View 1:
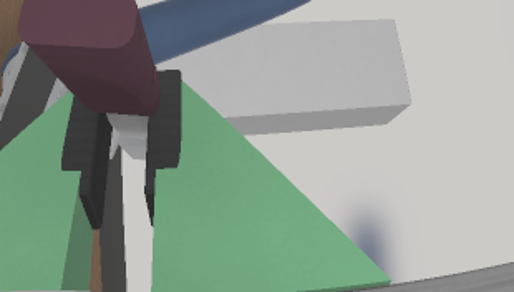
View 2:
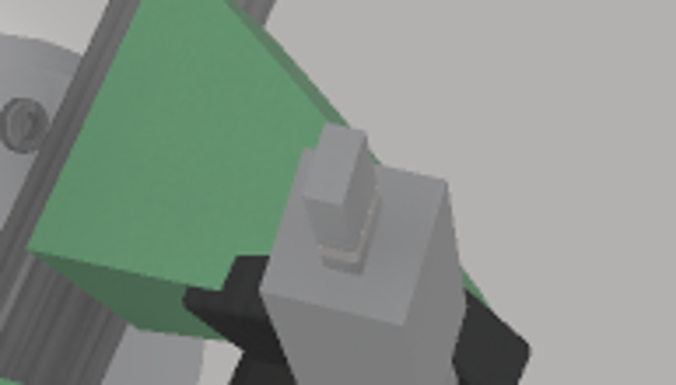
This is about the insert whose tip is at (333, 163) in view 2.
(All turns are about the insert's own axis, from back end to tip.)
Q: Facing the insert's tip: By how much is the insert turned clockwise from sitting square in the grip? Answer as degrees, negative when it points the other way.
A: -6.6

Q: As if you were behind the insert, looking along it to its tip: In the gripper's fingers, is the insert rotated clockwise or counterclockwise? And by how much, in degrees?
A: 6.6° clockwise

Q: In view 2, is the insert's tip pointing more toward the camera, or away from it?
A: toward
